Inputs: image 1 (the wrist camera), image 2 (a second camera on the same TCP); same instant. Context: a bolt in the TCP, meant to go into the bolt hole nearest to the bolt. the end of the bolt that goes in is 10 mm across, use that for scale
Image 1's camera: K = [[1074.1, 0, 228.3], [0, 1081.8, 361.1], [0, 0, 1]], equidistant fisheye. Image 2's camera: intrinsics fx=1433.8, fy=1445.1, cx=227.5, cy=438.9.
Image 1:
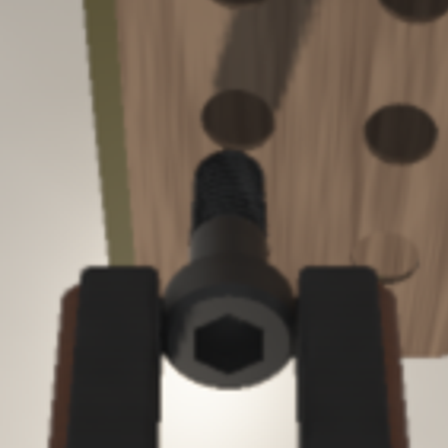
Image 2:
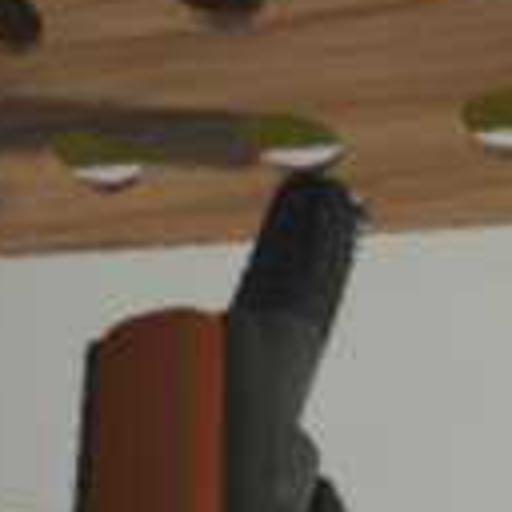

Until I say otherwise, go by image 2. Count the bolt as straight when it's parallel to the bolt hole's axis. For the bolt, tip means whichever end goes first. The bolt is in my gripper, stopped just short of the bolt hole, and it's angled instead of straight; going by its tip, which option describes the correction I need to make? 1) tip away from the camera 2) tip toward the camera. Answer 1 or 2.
2

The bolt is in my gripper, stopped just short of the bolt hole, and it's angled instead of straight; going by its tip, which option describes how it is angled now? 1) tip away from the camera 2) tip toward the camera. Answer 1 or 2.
1

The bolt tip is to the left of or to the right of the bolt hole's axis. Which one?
Right

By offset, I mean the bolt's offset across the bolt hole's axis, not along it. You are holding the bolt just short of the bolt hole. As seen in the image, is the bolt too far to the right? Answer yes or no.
Yes

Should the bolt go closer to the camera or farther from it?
Farther

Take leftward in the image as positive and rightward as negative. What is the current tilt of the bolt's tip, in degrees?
-8°

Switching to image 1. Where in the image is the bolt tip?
[228, 178]

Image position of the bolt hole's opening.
[237, 121]

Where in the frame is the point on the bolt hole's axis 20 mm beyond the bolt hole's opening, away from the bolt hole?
[217, 210]

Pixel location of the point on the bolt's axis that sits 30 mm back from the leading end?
[228, 318]

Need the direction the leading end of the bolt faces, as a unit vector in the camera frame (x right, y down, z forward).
[0.00, -0.66, 0.75]

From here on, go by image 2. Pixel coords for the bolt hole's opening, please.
[289, 146]

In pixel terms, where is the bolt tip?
[321, 205]

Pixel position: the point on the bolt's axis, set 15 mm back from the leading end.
[278, 325]

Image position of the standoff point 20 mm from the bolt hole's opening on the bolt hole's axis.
[257, 316]

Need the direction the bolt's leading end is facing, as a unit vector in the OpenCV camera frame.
[0.30, -0.82, 0.48]

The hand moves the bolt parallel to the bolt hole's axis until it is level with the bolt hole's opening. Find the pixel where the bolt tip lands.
[332, 144]

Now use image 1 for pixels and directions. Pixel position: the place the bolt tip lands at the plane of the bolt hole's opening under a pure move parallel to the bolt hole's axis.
[235, 147]

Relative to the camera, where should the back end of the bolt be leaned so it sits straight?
Away from the camera

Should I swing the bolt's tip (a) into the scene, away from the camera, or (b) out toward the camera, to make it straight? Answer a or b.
b
